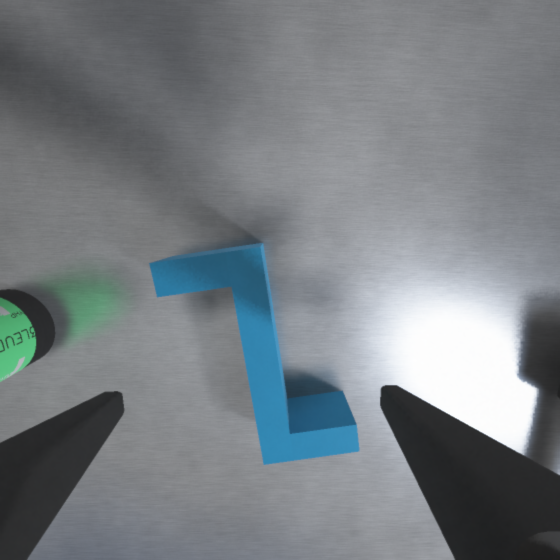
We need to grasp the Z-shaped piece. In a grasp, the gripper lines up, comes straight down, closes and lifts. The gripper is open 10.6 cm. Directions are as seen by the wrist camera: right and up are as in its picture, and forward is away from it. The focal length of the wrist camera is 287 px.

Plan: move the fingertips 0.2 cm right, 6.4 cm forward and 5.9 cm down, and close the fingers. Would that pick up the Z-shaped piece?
No.
